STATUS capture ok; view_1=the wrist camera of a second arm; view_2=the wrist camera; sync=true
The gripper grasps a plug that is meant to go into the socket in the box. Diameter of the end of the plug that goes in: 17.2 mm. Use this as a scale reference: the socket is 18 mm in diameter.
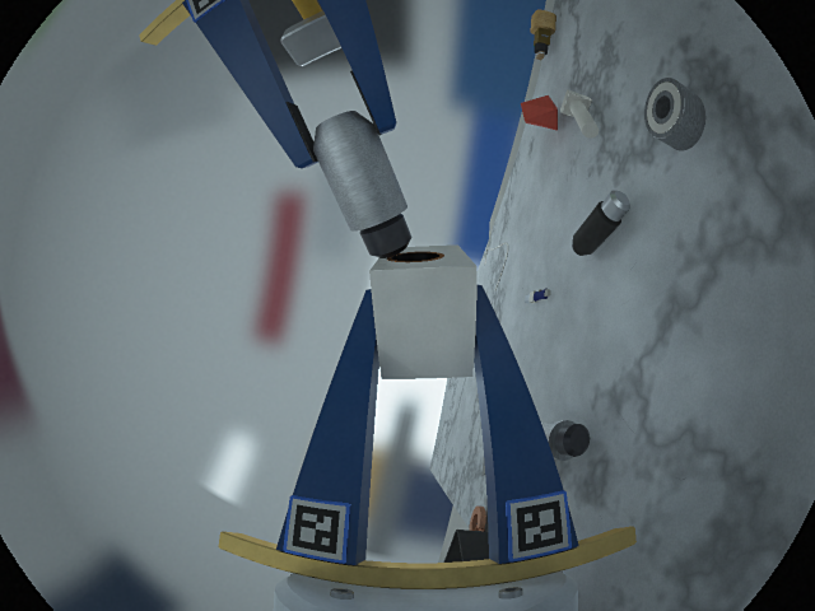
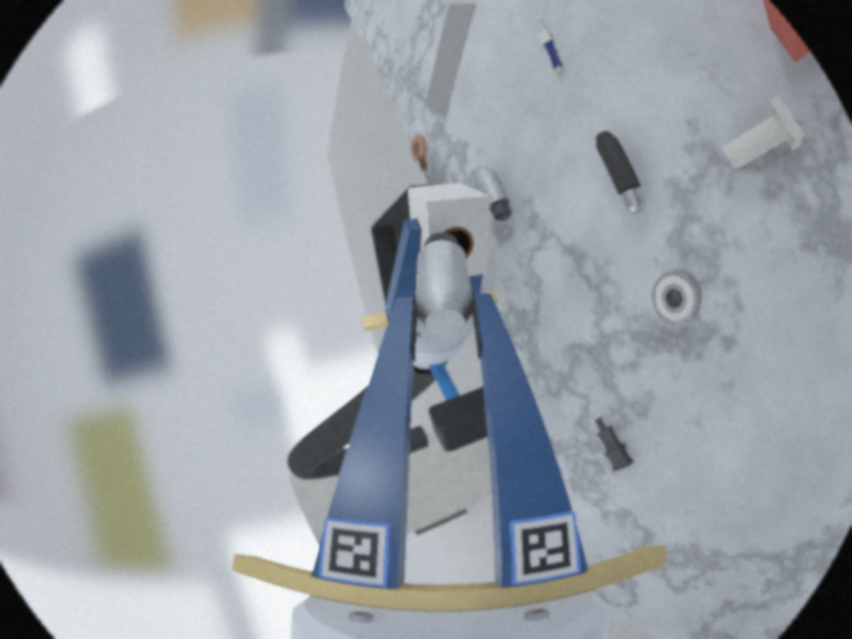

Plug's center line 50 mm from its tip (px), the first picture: (338, 126)

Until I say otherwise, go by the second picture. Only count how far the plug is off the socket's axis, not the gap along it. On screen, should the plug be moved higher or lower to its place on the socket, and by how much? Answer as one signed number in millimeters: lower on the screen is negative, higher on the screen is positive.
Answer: -2.2 mm

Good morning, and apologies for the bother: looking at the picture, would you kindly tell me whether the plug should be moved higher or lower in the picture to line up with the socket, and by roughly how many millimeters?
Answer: Lower, by 2.2 mm
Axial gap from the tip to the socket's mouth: 2.2 mm

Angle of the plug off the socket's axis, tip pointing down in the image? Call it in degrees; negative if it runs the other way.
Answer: -13
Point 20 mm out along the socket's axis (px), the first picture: (412, 202)
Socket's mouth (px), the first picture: (415, 256)

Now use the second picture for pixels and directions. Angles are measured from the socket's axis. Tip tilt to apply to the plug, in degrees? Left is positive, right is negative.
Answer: +15°

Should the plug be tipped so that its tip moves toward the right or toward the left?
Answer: Its tip should move toward the left.
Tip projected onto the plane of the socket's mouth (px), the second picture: (439, 242)
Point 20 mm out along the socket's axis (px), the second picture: (470, 260)
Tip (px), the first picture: (392, 250)
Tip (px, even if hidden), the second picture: (440, 244)
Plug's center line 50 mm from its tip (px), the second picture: (444, 317)
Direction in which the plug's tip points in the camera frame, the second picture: [0.03, -0.75, 0.66]
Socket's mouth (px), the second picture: (455, 245)
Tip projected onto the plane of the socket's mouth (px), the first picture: (393, 256)

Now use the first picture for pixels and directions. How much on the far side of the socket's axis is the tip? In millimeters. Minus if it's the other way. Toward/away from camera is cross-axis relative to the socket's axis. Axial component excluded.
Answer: 3.4

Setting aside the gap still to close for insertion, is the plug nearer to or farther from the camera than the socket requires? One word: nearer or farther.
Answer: farther
